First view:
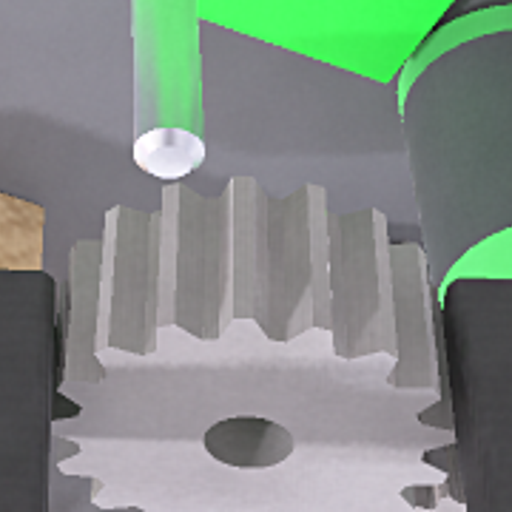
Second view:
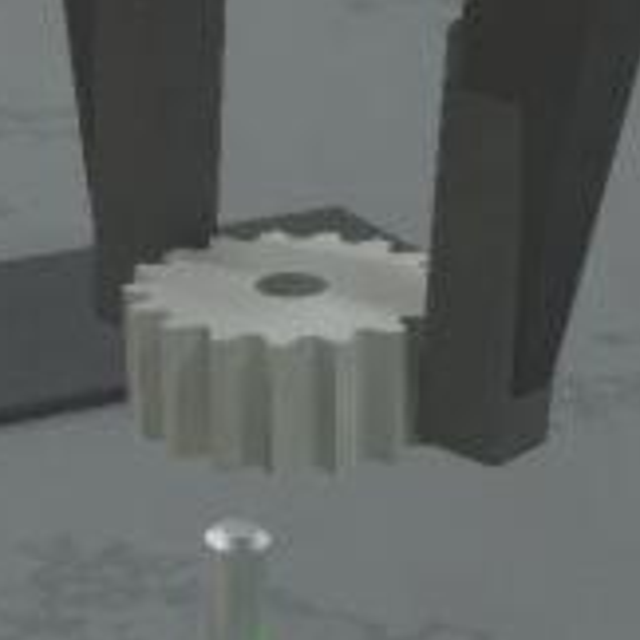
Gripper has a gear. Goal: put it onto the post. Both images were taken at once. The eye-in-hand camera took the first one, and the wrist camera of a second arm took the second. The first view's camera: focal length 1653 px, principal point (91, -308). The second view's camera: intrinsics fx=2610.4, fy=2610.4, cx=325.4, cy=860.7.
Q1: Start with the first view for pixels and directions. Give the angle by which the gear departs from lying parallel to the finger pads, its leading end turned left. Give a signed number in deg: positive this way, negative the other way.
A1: -3
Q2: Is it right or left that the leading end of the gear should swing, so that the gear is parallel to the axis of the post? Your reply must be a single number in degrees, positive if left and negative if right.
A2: 3
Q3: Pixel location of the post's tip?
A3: (169, 162)
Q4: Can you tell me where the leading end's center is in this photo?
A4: (248, 300)
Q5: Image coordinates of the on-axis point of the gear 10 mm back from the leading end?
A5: (248, 429)
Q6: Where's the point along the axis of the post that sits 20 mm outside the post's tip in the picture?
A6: (175, 391)
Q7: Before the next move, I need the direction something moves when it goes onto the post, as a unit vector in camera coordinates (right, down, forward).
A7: [0.02, -0.55, 0.84]
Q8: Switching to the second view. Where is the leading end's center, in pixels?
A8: (292, 412)
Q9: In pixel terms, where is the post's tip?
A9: (238, 528)
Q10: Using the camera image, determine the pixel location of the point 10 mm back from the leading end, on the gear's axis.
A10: (291, 296)
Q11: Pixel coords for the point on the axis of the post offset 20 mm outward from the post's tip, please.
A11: (247, 308)
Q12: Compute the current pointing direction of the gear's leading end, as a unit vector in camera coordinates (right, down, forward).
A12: [0.00, 0.85, 0.53]
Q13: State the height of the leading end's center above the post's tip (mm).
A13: 12 mm
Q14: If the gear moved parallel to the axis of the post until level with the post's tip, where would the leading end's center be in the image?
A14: (284, 548)
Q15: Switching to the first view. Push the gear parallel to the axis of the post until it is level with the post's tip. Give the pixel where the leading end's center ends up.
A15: (238, 164)
